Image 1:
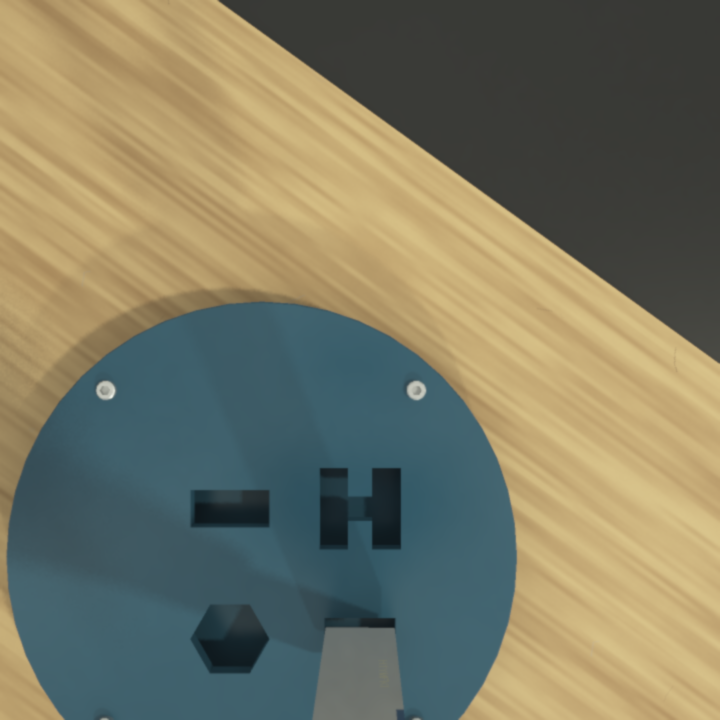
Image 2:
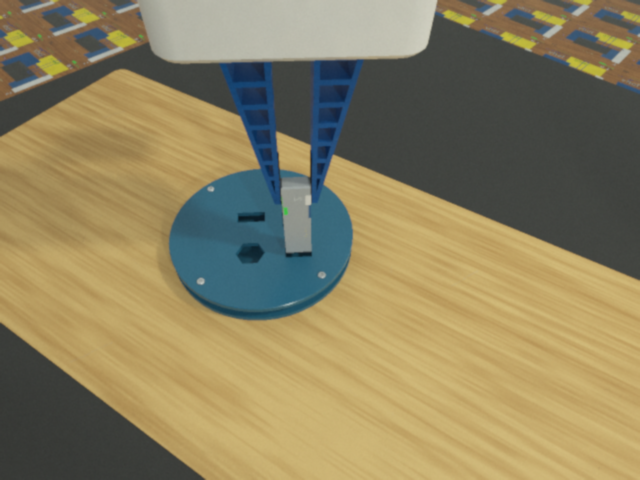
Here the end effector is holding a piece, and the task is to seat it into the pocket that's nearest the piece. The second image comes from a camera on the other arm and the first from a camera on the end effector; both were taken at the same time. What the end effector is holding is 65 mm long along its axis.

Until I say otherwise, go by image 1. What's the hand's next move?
It's lined up and straight, so guide it straight in.
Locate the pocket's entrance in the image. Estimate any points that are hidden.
(360, 639)
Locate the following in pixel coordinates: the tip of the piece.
(360, 645)
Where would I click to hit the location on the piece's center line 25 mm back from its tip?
(359, 700)
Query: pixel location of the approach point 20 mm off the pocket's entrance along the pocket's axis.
(360, 679)
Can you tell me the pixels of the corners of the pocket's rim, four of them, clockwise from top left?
(324, 617), (395, 617), (395, 660), (324, 660)
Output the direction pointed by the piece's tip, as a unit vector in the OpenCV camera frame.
[0.01, 0.01, 1.00]
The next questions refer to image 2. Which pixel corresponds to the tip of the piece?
(298, 247)
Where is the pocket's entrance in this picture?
(298, 250)
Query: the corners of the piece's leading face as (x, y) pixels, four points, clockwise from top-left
(287, 243), (309, 242), (309, 251), (287, 252)
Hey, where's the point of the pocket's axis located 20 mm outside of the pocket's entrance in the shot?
(298, 233)
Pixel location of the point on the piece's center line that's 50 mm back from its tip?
(296, 199)
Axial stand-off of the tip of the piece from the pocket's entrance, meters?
0.004 m
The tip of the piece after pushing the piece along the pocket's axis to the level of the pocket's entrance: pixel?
(298, 250)
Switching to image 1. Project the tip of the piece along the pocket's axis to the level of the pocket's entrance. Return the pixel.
(360, 638)
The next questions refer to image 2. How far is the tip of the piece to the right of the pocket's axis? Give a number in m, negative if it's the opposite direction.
0.000
